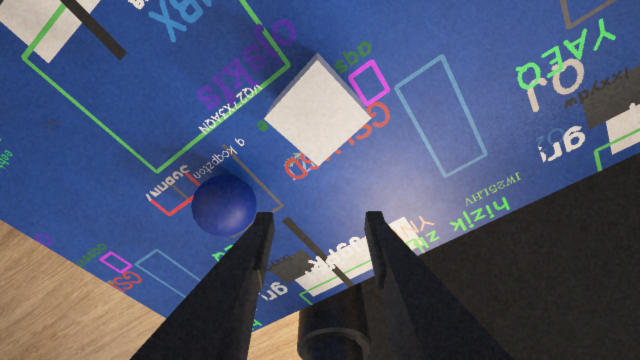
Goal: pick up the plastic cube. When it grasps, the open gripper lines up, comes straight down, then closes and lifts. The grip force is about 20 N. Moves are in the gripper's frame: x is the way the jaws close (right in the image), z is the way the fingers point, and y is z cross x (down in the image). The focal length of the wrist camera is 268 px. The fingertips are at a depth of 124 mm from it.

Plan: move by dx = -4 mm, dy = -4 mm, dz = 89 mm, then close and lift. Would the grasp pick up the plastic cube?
No.
